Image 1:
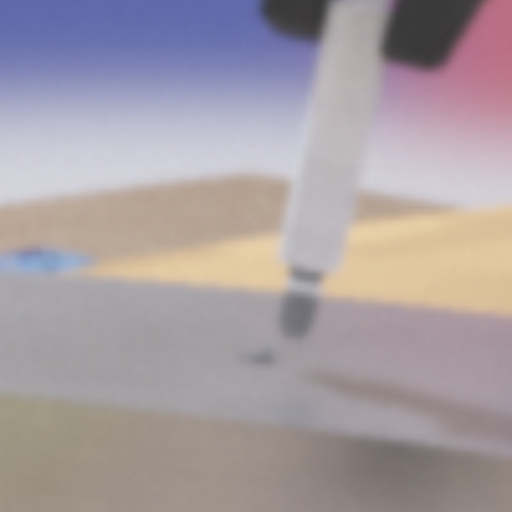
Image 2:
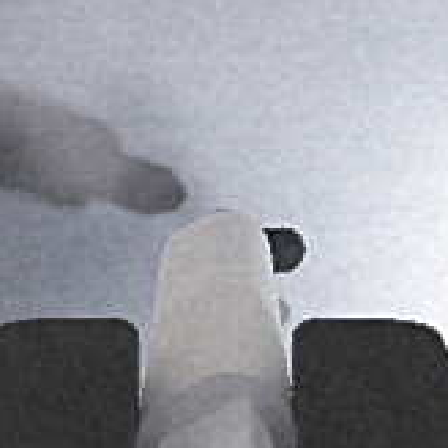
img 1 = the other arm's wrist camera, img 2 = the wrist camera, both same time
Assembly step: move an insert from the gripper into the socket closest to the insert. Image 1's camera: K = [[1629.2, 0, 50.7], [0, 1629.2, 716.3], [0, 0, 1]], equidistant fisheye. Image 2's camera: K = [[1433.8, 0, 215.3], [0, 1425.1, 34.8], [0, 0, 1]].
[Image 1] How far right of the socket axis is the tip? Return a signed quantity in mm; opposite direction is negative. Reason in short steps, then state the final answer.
Tip at x=292, y=336, socket at x=257, y=359
Gap along the axis ≈ 3.7 mm
Pushed straight in, it lands at x=291, y=369
Its miss has a component of 34.7 px right
Scale that way ≈ 8.97 px/mm
Offset = 34.7 / 8.97 = 3.9 mm
Final answer: 3.9
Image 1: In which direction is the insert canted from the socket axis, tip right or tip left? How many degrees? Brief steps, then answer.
Tip at x=292, y=336
30 mm back along its center line: x=350, y=70
If it were straight, that would be at x=296, y=63
The difference has a component of 53.9 px right
At about 9.55 px/mm, that's 53.9 / 9.55 = 5.6 mm
Its tail end leans asin(5.6 / 30) = 11° that way, so its tip points left
Final answer: Left, 11 degrees
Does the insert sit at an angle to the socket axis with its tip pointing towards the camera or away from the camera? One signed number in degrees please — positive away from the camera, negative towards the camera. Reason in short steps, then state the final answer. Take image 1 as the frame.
If it were straight, the insert would be seen about 77° from end-on
It's seen about 75° from end-on
Its tail end leans 77 - 75 = 2° towards the camera, so its tip points away from the camera
Final answer: 2
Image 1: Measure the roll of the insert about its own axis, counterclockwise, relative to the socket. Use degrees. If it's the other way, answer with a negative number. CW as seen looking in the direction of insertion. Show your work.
Across its tip, its midline runs from x=283, y=335 to x=302, y=338
Matched to the socket, that would run from x=283, y=333 to x=301, y=339
So it's rolled about 29° counterclockwise
Final answer: 29
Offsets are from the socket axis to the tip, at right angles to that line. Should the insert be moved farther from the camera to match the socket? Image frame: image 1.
Yes
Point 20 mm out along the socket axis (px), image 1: x=259, y=183
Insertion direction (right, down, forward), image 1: [0.02, 0.89, 0.45]
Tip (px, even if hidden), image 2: x=215, y=226
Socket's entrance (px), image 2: x=275, y=250
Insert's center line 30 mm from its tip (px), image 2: x=215, y=383
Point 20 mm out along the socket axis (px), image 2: x=355, y=330
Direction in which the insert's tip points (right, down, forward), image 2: [0.00, -0.11, 0.99]
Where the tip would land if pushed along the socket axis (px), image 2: x=205, y=215
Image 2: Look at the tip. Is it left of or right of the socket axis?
Left
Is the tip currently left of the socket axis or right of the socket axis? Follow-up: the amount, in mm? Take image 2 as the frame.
Left, 5.0 mm
